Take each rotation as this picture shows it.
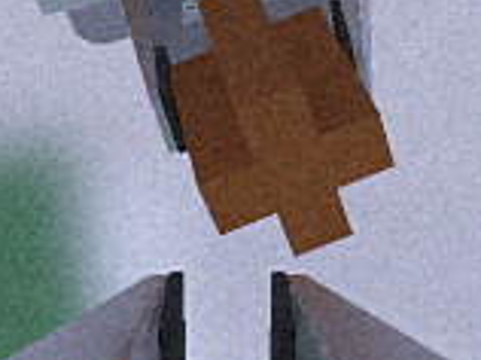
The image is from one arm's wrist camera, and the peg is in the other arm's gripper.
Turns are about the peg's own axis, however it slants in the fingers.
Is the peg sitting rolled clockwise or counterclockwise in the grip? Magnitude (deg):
counterclockwise, 6°
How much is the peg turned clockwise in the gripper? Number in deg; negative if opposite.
-6
